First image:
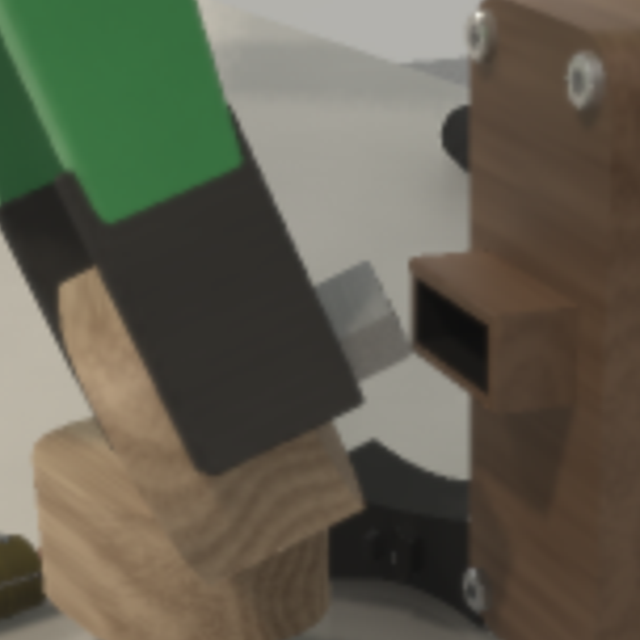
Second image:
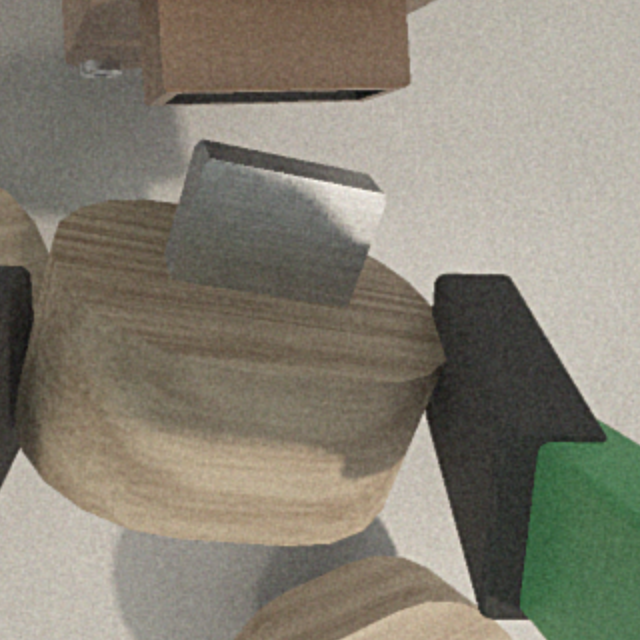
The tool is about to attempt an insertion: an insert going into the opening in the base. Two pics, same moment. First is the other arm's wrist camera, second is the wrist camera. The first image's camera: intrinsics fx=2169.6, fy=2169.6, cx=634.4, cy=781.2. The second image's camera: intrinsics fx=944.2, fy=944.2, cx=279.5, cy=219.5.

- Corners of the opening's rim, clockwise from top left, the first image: [413, 274], [488, 325], [488, 396], [414, 341]
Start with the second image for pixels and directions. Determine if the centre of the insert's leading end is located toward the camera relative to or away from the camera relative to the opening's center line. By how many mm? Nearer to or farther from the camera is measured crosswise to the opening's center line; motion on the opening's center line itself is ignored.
Toward, 4.3 mm
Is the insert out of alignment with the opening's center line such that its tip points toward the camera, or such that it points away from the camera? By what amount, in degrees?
Toward, 22 degrees
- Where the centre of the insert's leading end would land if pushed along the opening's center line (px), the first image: [450, 299]
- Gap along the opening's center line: 8.2 mm
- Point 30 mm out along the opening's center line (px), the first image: [224, 359]
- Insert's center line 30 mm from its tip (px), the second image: [219, 392]
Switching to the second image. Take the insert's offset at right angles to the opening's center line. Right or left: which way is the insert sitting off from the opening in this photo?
right
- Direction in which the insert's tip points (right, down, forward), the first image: [0.89, -0.45, -0.01]
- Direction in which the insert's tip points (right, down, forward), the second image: [0.29, -0.89, -0.36]
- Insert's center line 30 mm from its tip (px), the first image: [178, 414]
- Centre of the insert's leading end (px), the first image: [390, 305]
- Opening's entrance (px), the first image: [450, 333]
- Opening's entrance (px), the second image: [275, 97]
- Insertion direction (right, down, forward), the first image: [0.89, -0.19, 0.42]
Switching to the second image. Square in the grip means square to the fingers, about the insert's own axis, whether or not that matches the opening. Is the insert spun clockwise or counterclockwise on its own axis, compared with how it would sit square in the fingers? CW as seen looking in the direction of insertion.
Clockwise
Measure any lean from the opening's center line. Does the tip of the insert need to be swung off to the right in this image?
No.
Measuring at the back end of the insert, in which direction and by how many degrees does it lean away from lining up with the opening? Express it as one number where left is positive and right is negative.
+20°
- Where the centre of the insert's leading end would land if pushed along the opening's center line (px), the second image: [289, 91]
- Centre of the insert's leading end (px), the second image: [293, 166]
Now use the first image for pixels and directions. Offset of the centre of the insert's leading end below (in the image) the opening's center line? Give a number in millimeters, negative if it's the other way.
-4.3
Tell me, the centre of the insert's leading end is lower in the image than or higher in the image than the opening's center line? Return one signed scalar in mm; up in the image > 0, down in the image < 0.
4.3
